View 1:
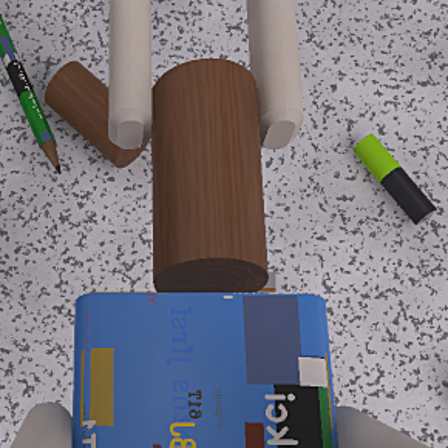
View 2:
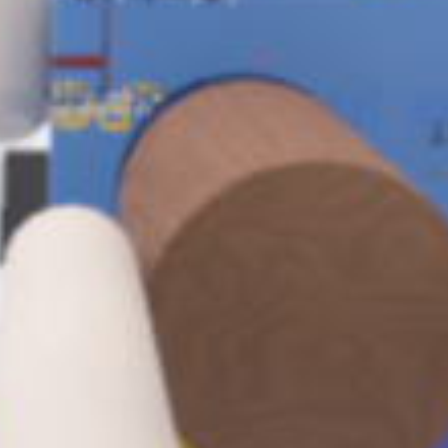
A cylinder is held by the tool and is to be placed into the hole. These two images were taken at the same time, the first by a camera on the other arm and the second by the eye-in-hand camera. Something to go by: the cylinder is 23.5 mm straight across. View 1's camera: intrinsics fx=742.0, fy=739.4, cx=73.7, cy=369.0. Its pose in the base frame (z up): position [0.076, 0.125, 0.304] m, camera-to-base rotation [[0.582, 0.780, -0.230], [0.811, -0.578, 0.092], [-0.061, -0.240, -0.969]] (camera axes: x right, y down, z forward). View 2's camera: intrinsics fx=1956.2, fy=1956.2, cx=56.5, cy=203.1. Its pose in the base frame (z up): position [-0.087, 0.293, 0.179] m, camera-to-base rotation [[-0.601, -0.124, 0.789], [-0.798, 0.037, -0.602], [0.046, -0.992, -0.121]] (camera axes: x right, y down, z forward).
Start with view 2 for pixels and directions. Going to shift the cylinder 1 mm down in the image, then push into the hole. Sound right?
Yes. It's already straight, so go ahead.
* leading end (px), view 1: (210, 282)
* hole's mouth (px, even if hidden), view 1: (209, 333)
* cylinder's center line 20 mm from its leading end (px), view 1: (207, 196)
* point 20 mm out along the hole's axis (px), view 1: (206, 244)
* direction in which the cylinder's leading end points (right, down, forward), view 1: [-0.02, 0.96, -0.29]
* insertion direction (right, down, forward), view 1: [-0.02, 0.96, -0.29]
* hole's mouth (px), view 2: (239, 195)
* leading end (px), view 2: (246, 209)
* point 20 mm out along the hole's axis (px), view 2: (261, 234)
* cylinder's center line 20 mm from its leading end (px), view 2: (271, 254)
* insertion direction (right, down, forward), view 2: [0.00, -0.18, 0.98]
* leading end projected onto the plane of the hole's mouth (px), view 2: (235, 189)
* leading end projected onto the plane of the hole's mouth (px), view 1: (212, 332)
